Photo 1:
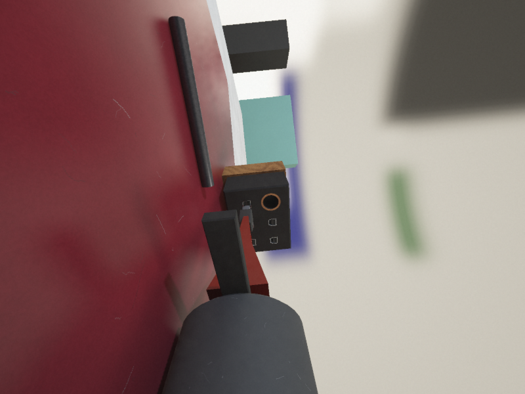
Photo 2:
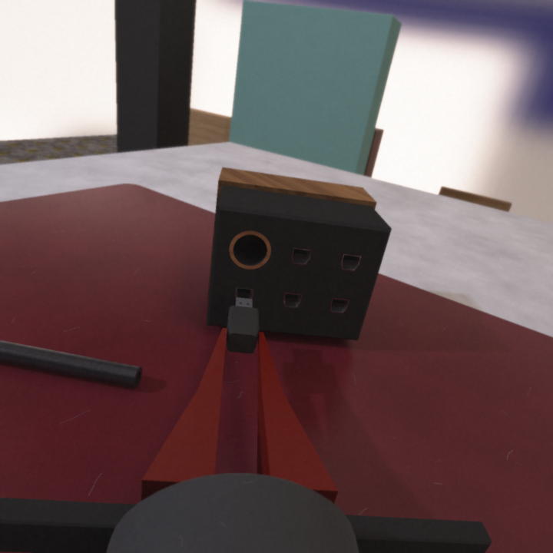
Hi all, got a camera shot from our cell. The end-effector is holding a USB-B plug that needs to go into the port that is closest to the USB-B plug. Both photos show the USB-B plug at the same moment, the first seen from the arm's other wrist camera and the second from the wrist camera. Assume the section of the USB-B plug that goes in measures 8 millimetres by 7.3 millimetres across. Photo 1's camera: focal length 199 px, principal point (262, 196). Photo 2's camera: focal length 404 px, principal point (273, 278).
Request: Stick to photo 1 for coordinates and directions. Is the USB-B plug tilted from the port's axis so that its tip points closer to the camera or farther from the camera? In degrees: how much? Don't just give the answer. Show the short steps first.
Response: If it were straight, the USB-B plug would be seen about 30° from end-on
It's seen about 30° from end-on
Its rear end leans 30 - 30 = 0°
=> 0 degrees
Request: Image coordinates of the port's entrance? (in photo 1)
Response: (246, 204)
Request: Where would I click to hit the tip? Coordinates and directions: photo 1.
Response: (246, 208)
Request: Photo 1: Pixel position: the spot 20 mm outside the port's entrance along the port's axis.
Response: (246, 214)
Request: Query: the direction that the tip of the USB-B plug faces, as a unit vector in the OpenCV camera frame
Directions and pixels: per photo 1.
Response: [-0.05, -0.45, 0.89]
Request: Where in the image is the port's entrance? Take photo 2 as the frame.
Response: (243, 295)
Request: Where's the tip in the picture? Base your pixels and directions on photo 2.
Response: (243, 304)
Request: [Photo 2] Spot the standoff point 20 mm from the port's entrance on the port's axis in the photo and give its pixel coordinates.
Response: (243, 315)
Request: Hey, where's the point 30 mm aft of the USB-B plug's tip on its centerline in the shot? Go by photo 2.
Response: (242, 338)
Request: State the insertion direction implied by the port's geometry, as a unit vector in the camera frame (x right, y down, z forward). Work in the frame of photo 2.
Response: [-0.05, -0.45, 0.89]
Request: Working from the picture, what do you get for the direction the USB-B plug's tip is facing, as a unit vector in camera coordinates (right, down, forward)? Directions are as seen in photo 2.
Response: [-0.04, -0.45, 0.89]
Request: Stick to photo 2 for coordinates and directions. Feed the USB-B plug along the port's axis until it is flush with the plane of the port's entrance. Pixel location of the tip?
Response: (243, 295)
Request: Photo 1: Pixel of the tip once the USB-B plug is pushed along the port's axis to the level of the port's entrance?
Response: (246, 204)
